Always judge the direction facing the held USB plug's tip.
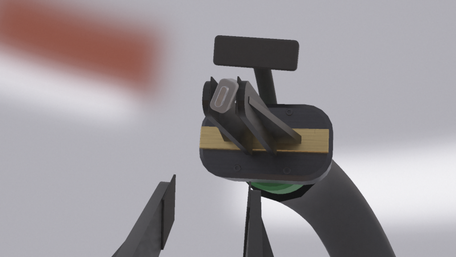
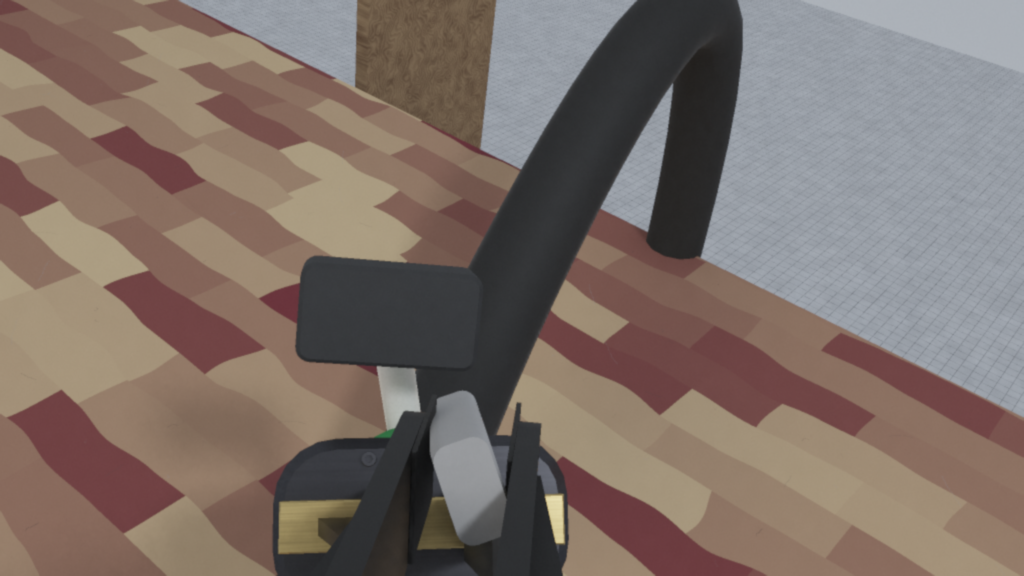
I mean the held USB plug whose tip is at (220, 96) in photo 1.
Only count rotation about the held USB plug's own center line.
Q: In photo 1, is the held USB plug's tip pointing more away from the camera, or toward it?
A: toward
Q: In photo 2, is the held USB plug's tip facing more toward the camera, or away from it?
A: away
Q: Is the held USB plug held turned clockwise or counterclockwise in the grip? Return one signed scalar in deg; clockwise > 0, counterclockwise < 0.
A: 23
